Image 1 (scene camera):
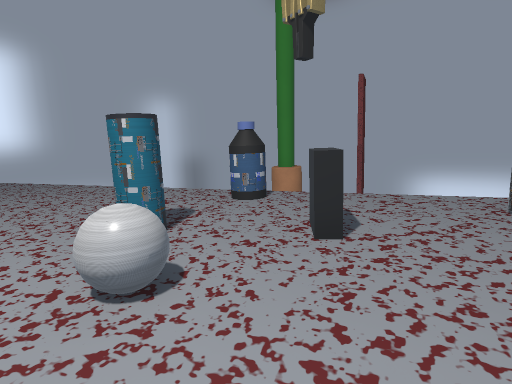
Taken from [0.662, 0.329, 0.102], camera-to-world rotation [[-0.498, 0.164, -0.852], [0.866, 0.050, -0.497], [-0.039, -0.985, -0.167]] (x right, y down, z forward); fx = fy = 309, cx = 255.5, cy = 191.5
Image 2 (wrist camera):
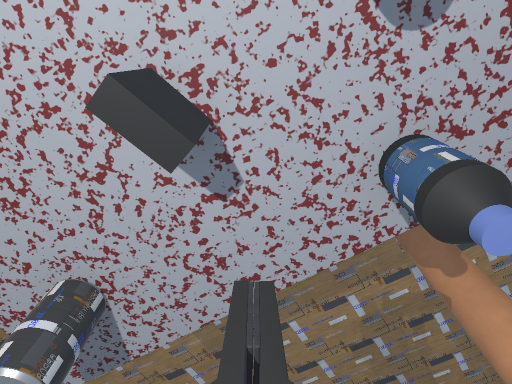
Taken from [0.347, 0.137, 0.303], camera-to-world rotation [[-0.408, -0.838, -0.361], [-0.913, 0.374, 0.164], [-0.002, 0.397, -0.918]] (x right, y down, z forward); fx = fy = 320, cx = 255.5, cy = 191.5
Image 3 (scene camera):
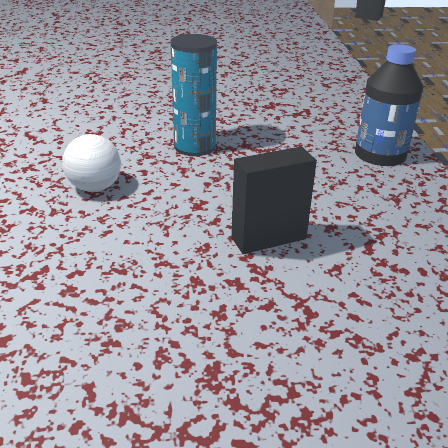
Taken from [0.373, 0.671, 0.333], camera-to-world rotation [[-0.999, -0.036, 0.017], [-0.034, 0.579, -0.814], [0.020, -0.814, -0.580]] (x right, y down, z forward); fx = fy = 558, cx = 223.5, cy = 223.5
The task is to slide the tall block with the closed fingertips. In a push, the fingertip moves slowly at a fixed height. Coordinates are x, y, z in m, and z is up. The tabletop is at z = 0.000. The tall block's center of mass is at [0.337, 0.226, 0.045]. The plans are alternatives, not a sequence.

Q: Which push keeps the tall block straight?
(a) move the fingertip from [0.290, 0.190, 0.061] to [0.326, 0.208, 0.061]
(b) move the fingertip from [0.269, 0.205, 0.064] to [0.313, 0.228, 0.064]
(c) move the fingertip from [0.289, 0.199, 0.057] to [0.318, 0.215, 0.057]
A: (c)
